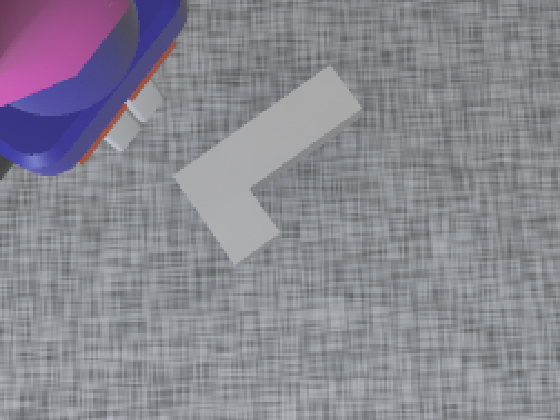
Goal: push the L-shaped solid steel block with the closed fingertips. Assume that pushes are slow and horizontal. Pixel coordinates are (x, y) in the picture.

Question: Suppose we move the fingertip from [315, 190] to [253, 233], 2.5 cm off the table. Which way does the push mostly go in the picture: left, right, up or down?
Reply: left

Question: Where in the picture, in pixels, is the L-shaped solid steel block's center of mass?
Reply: [263, 164]

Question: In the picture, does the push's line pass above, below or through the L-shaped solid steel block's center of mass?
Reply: Below it

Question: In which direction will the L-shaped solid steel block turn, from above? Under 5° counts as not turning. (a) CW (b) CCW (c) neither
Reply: a
